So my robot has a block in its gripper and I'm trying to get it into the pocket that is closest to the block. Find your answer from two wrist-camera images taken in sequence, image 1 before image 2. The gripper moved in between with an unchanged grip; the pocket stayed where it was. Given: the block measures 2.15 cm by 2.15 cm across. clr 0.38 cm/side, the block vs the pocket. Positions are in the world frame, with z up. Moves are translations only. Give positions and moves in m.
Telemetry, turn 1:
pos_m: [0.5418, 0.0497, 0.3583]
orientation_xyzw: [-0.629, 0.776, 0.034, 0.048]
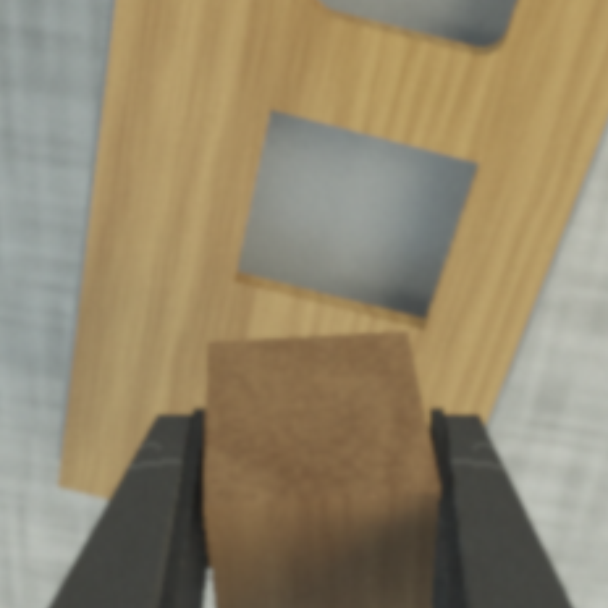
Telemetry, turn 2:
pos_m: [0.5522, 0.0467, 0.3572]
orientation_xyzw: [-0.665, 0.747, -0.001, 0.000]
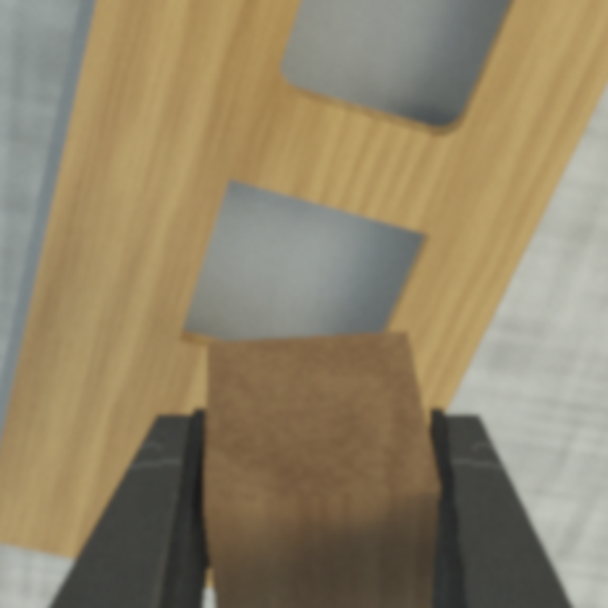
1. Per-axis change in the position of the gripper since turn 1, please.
[0.0104, -0.0030, -0.0011]
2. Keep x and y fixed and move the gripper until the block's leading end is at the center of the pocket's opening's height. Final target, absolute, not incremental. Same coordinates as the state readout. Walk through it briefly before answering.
Now at [0.5522, 0.0467, 0.3572]
Move by [0.0000, 0.0000, -0.0359]
x: 0.5522 + 0.0000 = 0.5522
y: 0.0467 + 0.0000 = 0.0467
z: 0.3572 - 0.0359 = 0.3213
Answer: [0.5522, 0.0467, 0.3213]
